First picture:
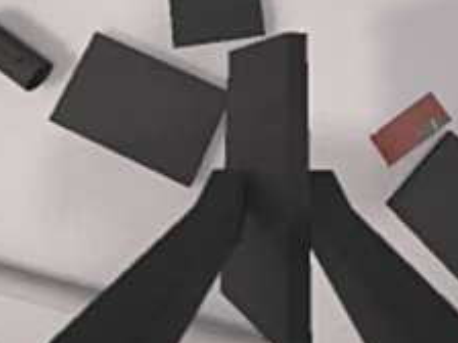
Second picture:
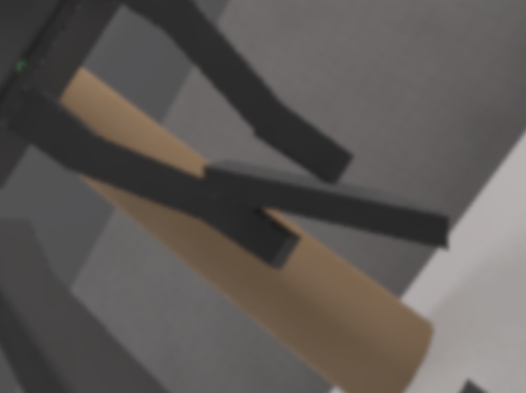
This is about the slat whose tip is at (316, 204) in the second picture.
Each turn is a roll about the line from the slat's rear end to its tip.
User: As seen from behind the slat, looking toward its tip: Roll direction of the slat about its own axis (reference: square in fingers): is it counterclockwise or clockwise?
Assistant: clockwise
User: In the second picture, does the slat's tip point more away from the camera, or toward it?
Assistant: toward
